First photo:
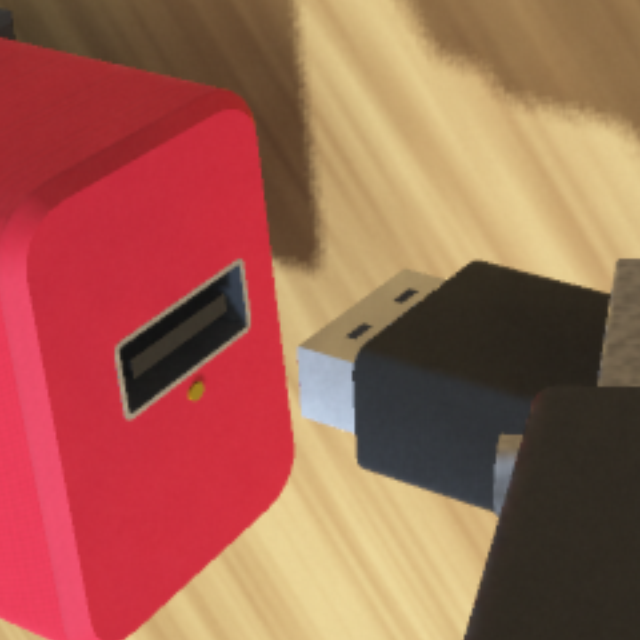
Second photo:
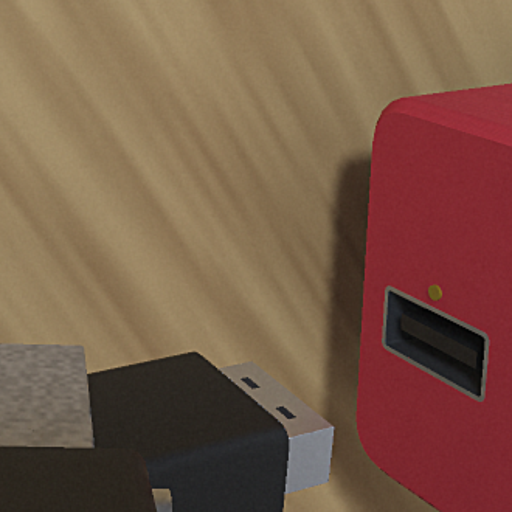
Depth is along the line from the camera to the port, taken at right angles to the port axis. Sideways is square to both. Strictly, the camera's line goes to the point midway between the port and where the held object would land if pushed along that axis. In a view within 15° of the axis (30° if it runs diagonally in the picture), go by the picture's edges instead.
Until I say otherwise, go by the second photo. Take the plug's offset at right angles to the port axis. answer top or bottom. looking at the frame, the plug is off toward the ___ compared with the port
bottom
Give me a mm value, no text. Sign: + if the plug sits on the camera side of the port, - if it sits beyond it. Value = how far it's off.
-3.4
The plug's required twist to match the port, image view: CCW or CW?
CCW
